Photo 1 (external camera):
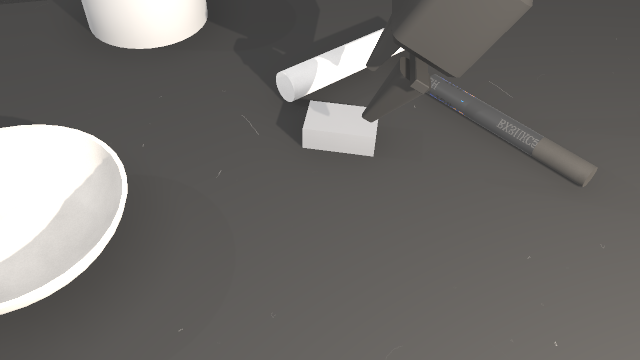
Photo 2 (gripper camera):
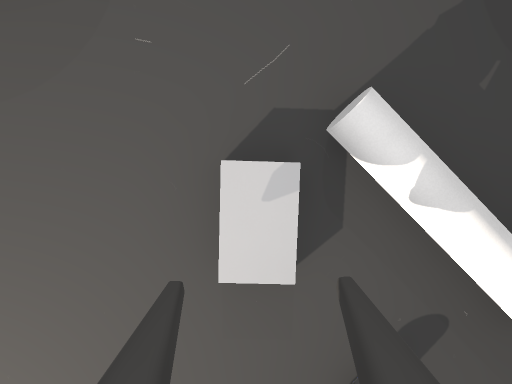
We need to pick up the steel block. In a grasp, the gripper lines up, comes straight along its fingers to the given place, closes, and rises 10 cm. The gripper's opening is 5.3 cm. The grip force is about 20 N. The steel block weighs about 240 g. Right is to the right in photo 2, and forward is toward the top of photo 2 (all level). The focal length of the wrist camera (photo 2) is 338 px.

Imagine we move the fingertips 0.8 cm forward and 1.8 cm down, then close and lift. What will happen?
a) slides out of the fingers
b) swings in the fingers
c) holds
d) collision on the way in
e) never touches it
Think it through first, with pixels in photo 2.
Open fingertips: (191, 249) and (325, 246)
Their height above the table: 2.5 cm
Way in: clear.
Between the pads: nothing. They close 0.6 cm short of it.
Answer: e

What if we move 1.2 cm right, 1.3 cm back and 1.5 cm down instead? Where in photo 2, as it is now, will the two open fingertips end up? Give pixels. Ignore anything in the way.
(221, 303) and (356, 300)

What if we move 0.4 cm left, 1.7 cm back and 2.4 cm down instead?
(186, 303) and (311, 299)

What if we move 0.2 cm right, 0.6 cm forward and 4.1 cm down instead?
(204, 240) and (318, 238)

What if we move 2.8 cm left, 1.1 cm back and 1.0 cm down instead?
(114, 304) and (256, 301)
